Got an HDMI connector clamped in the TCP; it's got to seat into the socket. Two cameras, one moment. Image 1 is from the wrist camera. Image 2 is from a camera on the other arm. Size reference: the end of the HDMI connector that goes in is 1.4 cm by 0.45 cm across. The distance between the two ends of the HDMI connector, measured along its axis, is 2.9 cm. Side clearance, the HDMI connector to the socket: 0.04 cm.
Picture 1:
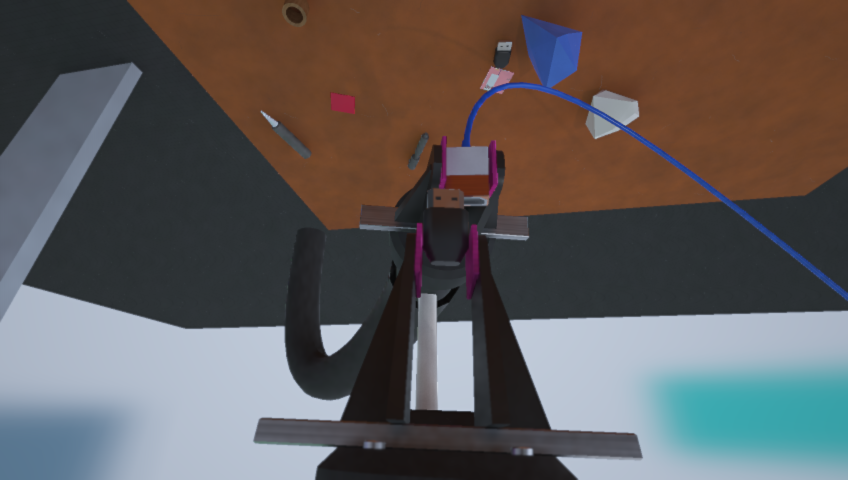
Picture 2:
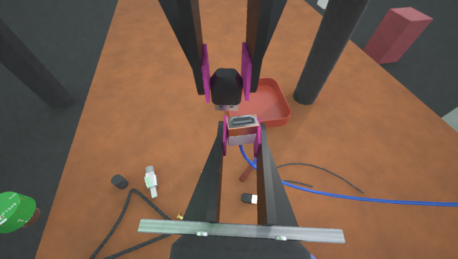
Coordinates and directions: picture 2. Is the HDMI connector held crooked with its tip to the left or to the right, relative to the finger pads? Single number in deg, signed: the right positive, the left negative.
-1
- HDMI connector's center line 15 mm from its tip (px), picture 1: (445, 227)
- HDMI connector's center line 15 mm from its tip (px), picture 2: (226, 91)
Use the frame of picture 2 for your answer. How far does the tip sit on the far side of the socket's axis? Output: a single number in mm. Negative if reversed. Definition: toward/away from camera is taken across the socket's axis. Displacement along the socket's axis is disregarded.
8.6
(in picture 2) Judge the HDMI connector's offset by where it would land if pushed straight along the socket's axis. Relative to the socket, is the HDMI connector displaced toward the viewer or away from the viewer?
Away from the viewer
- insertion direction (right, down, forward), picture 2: [0.00, 0.50, 0.86]
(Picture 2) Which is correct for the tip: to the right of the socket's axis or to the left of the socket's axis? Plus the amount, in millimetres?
10.2 mm left
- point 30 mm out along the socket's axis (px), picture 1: (467, 271)
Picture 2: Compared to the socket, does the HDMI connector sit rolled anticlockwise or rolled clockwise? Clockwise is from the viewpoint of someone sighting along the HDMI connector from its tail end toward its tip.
clockwise
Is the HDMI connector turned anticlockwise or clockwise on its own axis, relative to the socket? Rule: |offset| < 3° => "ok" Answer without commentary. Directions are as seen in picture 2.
clockwise
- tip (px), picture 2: (226, 107)
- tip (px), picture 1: (445, 191)
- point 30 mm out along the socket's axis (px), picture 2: (246, 85)
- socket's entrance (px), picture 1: (466, 201)
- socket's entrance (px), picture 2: (242, 121)
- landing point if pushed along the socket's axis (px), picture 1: (445, 189)
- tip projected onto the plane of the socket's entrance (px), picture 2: (226, 108)
